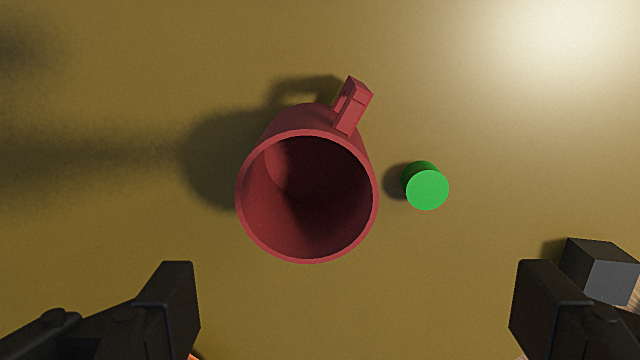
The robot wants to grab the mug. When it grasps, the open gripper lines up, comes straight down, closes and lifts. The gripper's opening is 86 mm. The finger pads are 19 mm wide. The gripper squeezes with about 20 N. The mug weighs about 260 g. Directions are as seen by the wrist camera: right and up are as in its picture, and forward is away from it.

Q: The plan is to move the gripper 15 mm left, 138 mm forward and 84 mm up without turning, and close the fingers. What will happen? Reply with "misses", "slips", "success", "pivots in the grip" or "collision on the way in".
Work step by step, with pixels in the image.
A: Open fingertips: [239, 93] and [381, 92]
Their height above the table: 70 mm
Way in: clear.
The fingers overlap it by 20 mm from their tips.
Width at the pads: 15 mm
Once gripped, the pads press on it head-on.
Weight: about 260 g
Center of mass: [314, 163], 57 mm horizontally from the middle of where it's gripped
The pads can hold that.
Answer: success

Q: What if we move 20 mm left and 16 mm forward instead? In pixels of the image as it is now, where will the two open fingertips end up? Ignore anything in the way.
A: [148, 281] and [423, 280]

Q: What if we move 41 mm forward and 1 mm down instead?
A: [229, 268] and [461, 267]

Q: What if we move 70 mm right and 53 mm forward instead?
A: [410, 258] and [626, 258]

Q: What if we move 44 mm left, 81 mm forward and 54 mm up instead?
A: [154, 132] and [338, 130]

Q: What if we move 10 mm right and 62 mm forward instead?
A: [263, 255] and [467, 254]

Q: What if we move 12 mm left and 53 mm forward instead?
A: [207, 259] and [422, 258]

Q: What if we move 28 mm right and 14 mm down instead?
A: [300, 345] and [616, 345]

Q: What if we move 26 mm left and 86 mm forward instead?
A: [195, 246] and [373, 245]
